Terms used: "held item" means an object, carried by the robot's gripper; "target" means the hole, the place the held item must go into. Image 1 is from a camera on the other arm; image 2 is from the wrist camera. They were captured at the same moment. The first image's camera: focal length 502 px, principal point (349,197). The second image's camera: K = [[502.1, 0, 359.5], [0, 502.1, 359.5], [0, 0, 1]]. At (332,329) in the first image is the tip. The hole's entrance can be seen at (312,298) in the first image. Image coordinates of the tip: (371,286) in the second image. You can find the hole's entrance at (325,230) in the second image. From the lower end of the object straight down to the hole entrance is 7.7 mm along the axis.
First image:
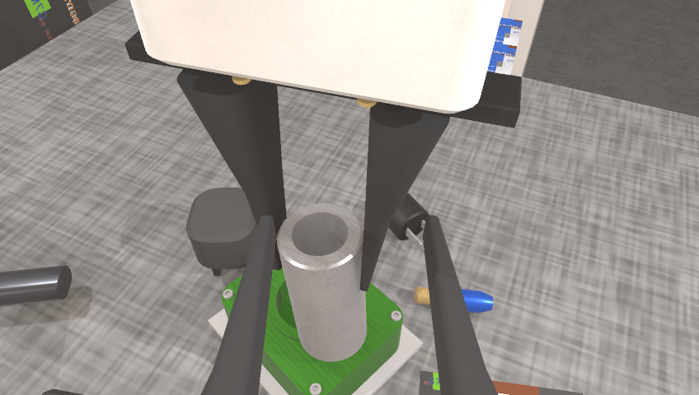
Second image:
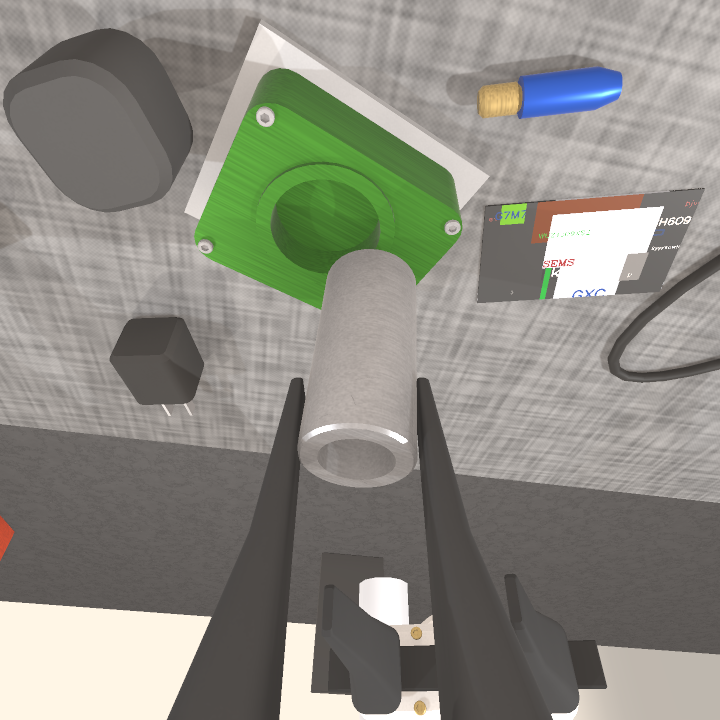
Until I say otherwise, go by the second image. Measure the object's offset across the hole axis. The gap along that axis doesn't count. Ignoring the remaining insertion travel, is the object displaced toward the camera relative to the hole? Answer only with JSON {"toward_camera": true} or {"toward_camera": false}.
{"toward_camera": false}
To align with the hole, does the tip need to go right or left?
left
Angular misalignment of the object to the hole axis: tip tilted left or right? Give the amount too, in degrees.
right, 2°
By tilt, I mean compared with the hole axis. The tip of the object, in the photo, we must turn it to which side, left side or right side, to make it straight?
left
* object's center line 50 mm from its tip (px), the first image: (324,270)
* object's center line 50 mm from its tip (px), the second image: (362,390)
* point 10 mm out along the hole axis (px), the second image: (323,247)
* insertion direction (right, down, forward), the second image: [0.03, -0.75, 0.66]
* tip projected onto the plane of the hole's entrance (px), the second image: (371,273)
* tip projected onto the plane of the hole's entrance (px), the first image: (333,336)
